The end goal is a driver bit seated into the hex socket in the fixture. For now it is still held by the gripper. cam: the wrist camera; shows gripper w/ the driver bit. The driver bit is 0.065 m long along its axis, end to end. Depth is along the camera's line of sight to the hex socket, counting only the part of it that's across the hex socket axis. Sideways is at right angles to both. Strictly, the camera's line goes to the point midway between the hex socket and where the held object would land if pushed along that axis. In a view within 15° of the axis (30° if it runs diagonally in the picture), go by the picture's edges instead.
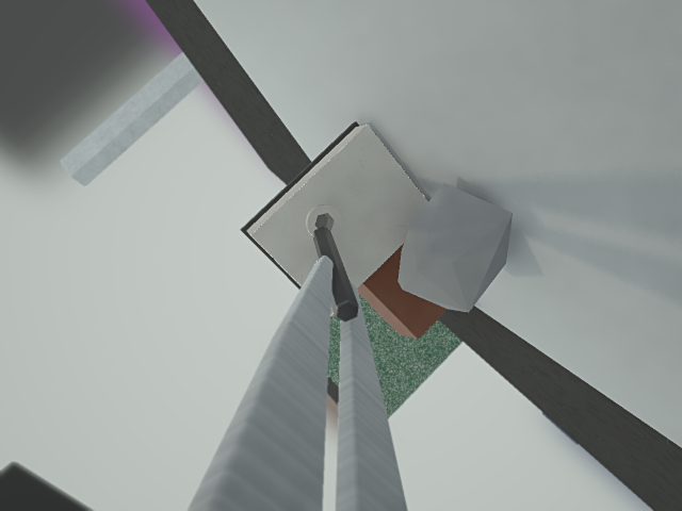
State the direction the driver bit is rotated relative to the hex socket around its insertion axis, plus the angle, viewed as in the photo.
counterclockwise, 15°

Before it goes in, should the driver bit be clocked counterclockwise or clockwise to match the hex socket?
clockwise

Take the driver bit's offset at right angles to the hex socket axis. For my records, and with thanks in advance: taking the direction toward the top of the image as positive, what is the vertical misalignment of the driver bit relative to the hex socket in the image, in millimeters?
-5.5 mm

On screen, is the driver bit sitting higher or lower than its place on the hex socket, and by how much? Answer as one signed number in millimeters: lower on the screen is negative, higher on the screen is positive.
-5.5 mm

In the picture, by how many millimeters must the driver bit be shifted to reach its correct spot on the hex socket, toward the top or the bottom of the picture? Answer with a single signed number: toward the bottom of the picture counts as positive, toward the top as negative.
-5.5 mm

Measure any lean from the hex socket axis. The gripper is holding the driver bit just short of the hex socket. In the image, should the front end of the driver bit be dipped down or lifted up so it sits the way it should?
down
